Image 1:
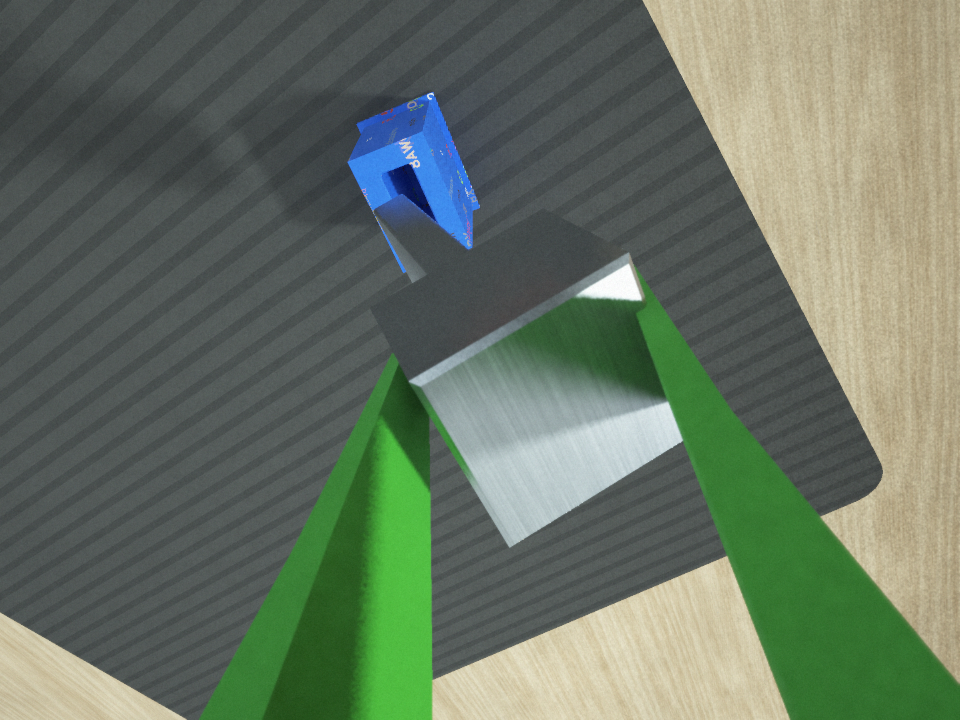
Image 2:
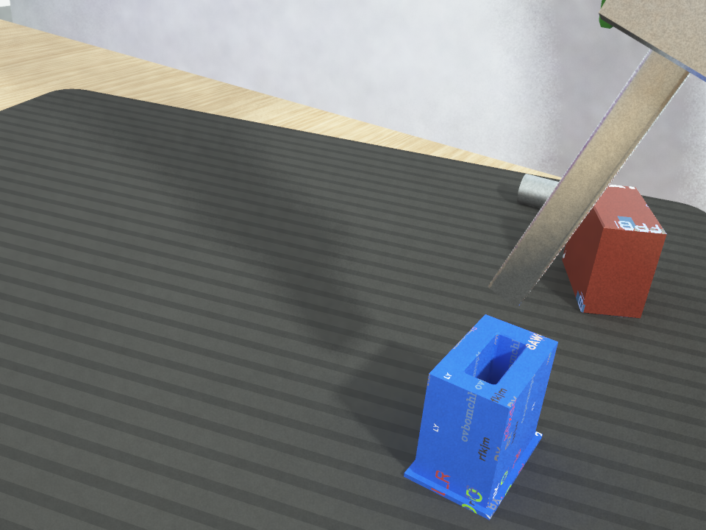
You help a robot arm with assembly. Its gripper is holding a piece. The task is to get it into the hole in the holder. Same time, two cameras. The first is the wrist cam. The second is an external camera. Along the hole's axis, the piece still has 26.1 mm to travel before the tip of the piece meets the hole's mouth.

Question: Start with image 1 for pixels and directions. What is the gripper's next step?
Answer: Tilt the piece's rear end 15.1 degrees to the left and 13.4 degrees away from the viewer, pivoting on its tip. Roll it 2.4 degrees clockwise, as seen from its rear end. Shift the piece 1.0 mm to the left and 0.7 mm away from the viewer. Then guide it straight in.
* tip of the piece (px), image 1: [408, 240]
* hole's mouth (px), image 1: [412, 206]
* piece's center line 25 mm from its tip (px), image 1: [432, 266]
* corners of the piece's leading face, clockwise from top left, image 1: [372, 210], [403, 192], [443, 269], [414, 286]
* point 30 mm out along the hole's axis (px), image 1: [403, 248]
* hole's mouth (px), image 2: [496, 357]
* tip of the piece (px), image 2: [517, 279]
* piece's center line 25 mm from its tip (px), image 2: [567, 207]
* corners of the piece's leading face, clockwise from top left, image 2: [517, 253], [544, 272], [517, 308], [486, 286]
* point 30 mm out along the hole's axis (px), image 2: [515, 265]
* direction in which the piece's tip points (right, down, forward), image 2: [-0.38, 0.72, 0.58]
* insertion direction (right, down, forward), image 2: [-0.08, 0.87, 0.48]
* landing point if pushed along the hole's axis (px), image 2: [500, 358]
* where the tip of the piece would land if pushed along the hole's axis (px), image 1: [415, 204]

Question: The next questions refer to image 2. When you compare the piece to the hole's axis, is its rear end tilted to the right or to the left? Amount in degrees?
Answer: 19.7 degrees right

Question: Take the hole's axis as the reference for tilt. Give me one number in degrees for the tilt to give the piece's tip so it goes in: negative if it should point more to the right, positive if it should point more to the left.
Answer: -19.7°
